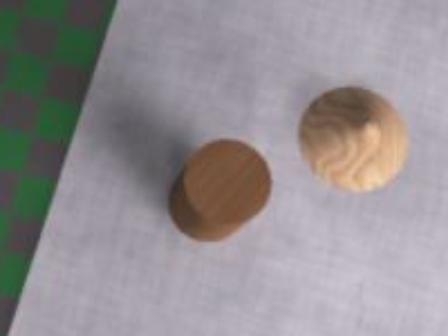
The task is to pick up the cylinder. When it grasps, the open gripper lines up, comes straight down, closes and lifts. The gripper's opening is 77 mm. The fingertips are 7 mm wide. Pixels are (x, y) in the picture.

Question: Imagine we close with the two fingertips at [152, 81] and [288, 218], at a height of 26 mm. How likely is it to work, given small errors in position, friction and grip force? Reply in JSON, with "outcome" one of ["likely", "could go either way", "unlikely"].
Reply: {"outcome": "could go either way"}
